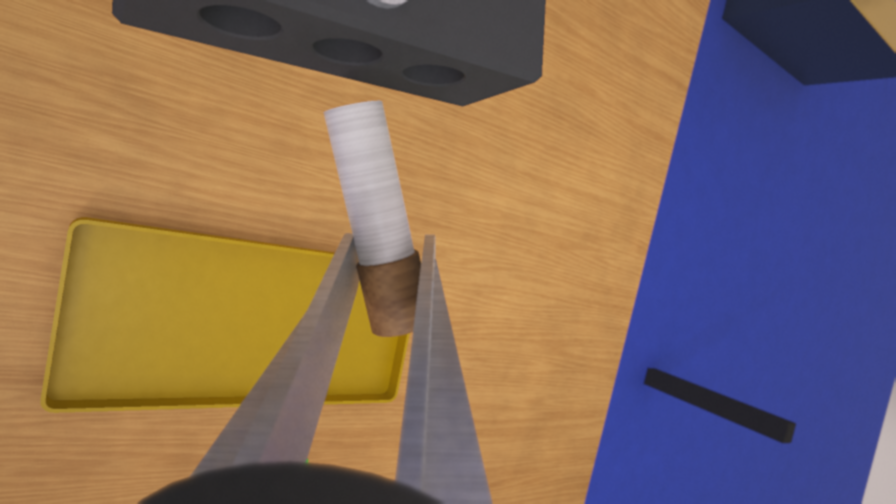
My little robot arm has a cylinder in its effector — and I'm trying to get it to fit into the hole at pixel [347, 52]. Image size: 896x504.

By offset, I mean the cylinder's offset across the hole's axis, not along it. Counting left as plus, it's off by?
-2.4 mm
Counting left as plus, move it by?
2.4 mm
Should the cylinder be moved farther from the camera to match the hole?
No
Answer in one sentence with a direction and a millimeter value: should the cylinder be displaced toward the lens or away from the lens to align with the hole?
It should be displaced 12.2 mm toward the lens.
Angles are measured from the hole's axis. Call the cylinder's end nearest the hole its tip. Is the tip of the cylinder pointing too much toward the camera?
Yes
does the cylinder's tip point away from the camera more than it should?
no
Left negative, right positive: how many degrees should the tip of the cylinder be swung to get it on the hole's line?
16°
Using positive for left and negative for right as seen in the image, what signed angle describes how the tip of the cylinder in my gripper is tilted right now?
16°
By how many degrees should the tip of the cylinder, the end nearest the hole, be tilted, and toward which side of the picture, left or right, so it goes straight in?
16° to the right
